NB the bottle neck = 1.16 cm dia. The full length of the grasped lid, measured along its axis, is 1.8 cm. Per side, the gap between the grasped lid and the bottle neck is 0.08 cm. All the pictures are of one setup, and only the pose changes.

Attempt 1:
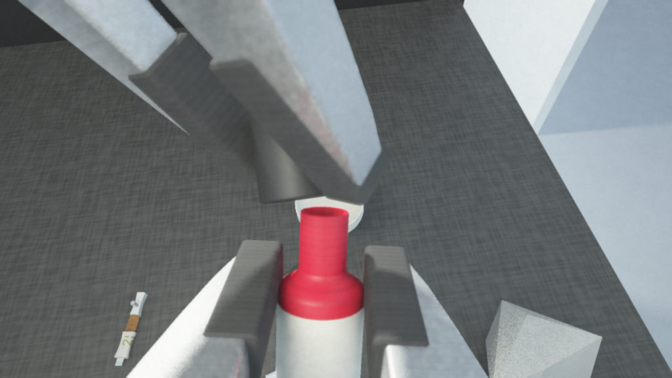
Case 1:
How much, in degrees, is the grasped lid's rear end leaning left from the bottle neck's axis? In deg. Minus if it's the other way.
9.7
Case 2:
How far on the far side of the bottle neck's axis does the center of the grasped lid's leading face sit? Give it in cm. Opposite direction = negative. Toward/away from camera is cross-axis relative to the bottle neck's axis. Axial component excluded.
-1.1
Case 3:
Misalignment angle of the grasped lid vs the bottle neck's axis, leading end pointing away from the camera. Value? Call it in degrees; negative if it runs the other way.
-11.6
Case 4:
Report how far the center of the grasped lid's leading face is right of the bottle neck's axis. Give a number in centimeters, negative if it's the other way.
-0.5
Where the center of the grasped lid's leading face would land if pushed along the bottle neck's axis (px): (301,221)
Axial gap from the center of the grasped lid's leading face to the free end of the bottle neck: 0.5 cm

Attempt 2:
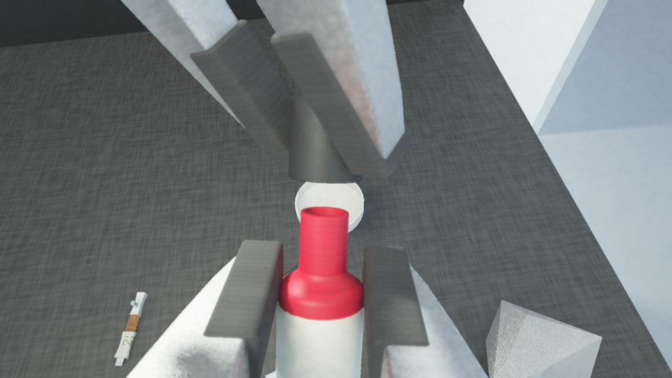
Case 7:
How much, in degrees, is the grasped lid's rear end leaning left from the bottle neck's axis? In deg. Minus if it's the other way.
0.0
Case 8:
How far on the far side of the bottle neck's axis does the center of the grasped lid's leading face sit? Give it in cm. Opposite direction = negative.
0.0
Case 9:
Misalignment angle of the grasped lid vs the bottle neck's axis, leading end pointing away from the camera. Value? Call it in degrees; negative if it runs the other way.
0.0
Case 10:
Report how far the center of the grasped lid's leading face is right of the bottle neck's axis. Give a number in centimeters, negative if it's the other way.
0.0
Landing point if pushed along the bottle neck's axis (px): (324,211)
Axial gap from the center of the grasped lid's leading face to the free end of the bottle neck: 0.8 cm

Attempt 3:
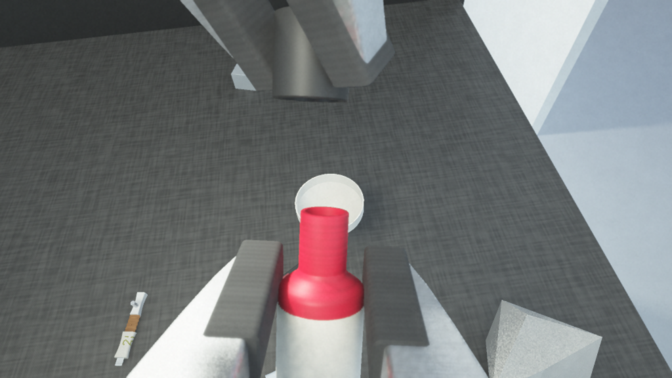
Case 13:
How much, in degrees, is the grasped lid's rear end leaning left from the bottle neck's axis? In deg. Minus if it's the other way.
0.0
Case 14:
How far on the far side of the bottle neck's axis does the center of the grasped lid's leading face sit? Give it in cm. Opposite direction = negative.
0.3
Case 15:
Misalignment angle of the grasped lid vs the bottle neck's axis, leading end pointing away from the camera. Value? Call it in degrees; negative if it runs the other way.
0.0
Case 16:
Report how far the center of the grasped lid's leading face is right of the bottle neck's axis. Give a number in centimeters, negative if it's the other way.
-0.4
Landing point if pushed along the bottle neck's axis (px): (306,208)
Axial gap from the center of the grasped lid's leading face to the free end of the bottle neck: 2.6 cm

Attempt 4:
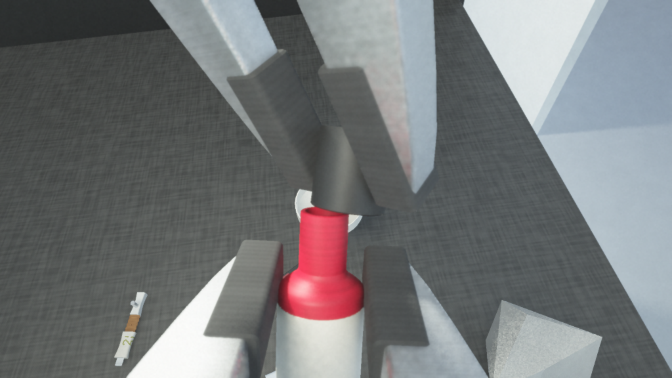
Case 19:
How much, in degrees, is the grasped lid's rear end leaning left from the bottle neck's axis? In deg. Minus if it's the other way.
-5.0
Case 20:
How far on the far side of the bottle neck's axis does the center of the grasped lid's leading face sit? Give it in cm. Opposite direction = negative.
0.0
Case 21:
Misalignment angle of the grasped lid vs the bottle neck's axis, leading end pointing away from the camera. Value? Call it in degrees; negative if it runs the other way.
-2.9
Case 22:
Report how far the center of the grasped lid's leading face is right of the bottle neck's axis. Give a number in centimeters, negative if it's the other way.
0.5
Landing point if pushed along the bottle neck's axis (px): (347,212)
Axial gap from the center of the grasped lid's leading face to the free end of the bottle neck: 0.1 cm
